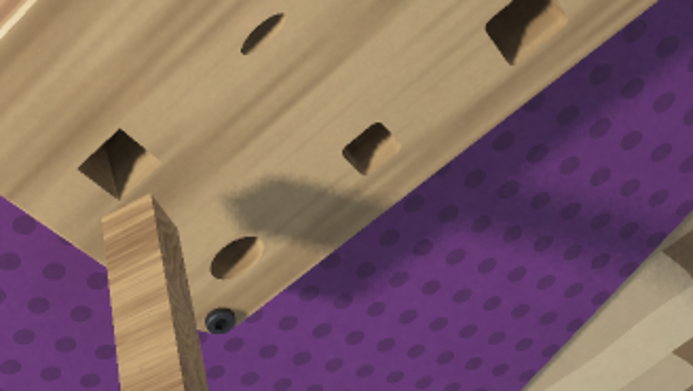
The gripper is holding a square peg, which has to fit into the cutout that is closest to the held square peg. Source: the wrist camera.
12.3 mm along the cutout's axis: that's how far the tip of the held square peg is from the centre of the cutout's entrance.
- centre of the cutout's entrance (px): (119, 165)
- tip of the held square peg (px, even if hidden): (139, 220)
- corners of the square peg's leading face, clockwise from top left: (106, 216), (148, 194), (171, 225), (131, 245)
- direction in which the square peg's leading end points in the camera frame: [-0.13, -0.74, 0.66]
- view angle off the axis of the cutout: 34.7°
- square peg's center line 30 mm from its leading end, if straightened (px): (173, 344)
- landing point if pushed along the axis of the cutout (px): (128, 179)

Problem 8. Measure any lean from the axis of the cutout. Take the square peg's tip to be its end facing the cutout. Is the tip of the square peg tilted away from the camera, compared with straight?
No

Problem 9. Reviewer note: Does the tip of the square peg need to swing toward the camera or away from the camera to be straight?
The tip needs to swing 3.7° away from the camera.

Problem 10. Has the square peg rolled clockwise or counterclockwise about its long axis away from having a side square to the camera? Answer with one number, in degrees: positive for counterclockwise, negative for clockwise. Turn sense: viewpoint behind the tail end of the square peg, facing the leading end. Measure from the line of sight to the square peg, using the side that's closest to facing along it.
23.3

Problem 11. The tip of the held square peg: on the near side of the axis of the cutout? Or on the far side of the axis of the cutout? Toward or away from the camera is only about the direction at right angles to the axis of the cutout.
far side

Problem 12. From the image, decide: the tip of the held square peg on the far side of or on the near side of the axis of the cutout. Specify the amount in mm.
far side, 3.3 mm

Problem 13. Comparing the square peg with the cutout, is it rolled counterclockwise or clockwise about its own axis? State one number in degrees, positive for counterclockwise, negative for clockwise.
-13.2
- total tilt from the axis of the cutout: 5.8°
